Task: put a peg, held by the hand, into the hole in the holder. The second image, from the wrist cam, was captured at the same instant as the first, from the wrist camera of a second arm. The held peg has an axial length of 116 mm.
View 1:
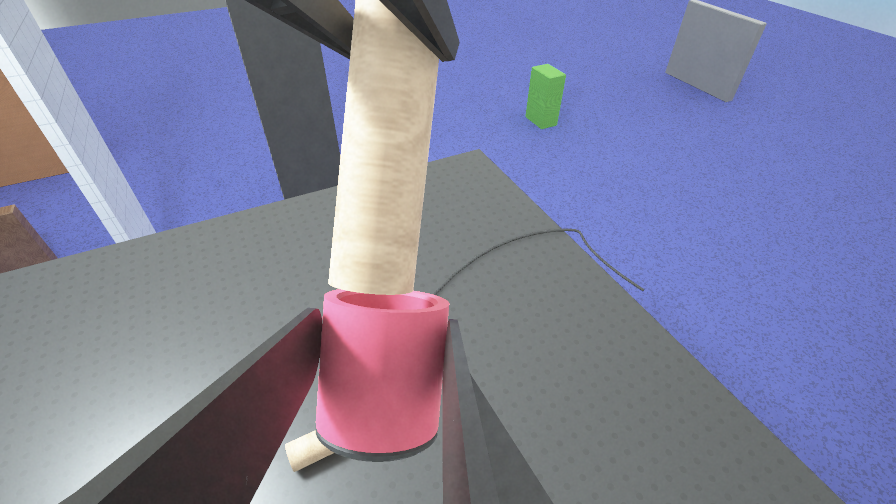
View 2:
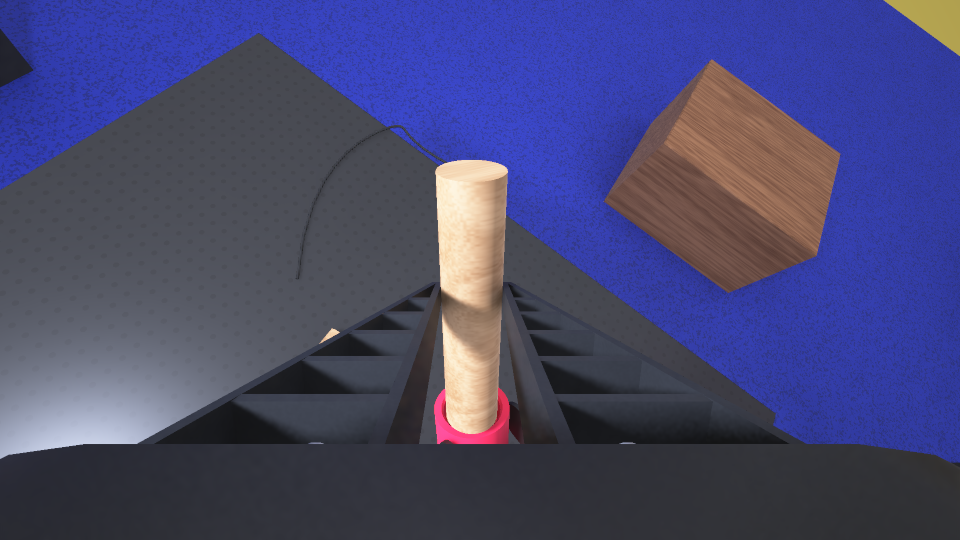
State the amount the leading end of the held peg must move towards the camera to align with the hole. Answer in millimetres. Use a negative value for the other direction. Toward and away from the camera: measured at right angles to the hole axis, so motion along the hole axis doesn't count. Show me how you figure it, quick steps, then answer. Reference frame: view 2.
View 2: tip at [471, 412], hole at [471, 406]
View 1: tip at [371, 286], hole at [387, 298]
Let g be the gap along the axis, d the offset away from view 2's camera, and s the offset to the right in view 2
s ≈ -0.2 mm
In view 2 it looks -2.8 mm out along the axis: 0.66 g + 0.75 d = -2.8
In view 1 it looks 3.2 mm out along the axis: 0.98 g + 0.15 d - 0.12 s = 3.2
Solving: g = 4.4 mm, d = -7.6 mm
Answer: -7.6
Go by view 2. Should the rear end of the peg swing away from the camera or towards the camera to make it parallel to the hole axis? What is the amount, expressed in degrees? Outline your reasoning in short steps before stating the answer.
If it were straight, the peg would be seen about 40° from end-on
It's seen about 41° from end-on
Its rear end leans 41 - 40 = 1° away from the camera, so its tip points towards the camera
Answer: Towards, 1°
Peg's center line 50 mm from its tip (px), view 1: [390, 106]
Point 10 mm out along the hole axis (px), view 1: [390, 265]
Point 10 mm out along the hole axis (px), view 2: [471, 392]
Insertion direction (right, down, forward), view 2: [0.02, 0.85, 0.53]
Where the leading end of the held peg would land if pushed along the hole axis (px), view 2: [471, 419]
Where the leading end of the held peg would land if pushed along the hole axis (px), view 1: [370, 301]
